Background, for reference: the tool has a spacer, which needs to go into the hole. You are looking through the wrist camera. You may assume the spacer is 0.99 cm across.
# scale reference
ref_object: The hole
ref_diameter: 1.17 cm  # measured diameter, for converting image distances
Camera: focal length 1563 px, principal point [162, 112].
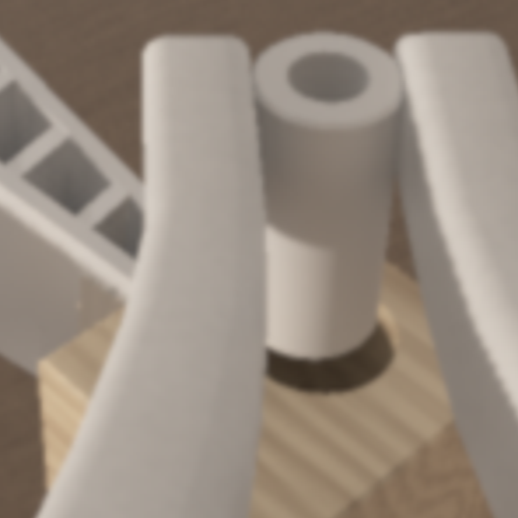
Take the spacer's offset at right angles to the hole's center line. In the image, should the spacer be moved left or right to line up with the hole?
Right
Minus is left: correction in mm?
0.9 mm
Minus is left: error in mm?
-0.9 mm
